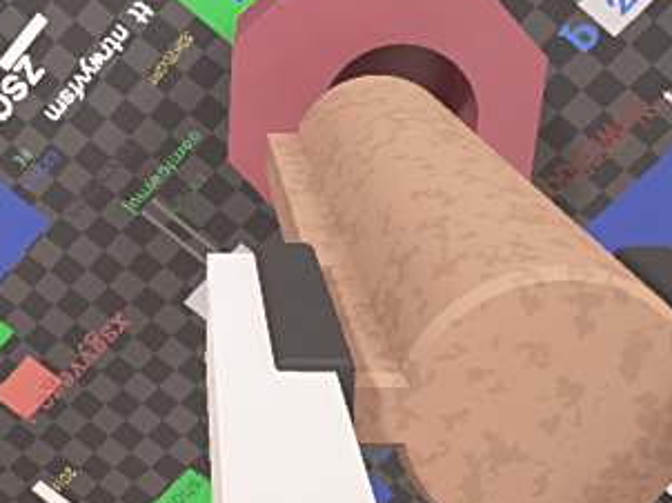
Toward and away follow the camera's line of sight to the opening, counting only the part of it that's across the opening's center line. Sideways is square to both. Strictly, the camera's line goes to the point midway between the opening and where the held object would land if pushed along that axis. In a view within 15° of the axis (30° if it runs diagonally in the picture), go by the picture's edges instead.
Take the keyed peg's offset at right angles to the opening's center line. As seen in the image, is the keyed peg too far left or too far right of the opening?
Too far left
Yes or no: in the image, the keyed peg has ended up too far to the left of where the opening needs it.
Yes
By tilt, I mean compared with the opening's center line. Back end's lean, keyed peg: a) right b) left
a
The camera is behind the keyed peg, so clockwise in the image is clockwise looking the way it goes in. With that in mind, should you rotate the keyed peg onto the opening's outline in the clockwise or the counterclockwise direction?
Rotate it in the counterclockwise direction.
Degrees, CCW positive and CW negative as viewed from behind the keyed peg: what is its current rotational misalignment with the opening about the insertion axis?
-21°
